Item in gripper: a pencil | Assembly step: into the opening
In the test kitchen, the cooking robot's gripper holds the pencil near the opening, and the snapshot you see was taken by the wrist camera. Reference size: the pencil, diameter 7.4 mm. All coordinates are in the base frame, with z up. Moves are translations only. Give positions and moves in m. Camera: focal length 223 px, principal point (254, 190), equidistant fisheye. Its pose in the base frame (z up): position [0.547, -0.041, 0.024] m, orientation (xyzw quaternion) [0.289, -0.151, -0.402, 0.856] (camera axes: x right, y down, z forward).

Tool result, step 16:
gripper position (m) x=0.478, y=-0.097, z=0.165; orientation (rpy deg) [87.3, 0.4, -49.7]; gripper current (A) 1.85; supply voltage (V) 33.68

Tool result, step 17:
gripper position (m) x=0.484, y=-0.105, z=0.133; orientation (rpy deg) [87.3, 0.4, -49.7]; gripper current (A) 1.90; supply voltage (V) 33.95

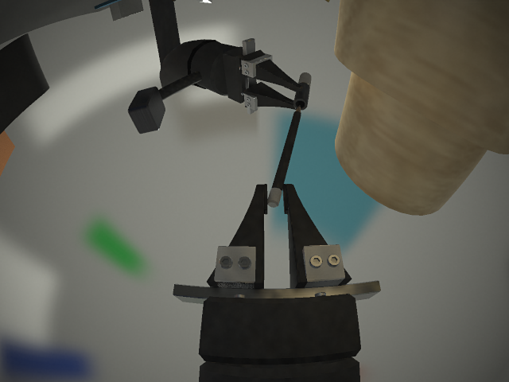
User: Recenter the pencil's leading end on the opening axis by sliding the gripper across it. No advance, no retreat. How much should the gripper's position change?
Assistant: x=0.000, y=0.000, z=0.004
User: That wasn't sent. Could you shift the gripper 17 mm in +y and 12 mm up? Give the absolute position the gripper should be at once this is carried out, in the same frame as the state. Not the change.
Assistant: x=0.484, y=-0.088, z=0.145
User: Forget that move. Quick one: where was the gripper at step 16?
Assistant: x=0.478, y=-0.097, z=0.165
